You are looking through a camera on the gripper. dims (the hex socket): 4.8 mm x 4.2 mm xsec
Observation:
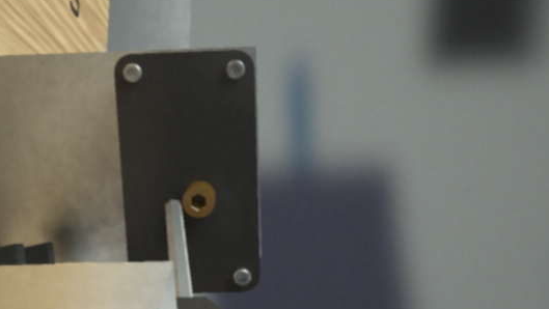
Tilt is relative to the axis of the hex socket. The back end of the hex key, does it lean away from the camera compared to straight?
Yes
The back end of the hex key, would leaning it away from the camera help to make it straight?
No
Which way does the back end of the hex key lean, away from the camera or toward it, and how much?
Away from the camera, 13.4 degrees.
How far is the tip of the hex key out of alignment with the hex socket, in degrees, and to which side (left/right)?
16.3 degrees, left
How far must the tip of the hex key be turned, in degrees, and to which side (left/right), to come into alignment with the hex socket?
16.3 degrees, right
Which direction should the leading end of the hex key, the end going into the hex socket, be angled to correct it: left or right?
right
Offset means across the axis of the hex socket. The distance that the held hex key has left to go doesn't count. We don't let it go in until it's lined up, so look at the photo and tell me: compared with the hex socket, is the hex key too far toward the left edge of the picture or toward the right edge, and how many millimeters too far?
Toward the left edge, 6.4 mm
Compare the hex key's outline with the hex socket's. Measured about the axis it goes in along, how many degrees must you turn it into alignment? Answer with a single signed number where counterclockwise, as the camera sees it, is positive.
-14.0 degrees
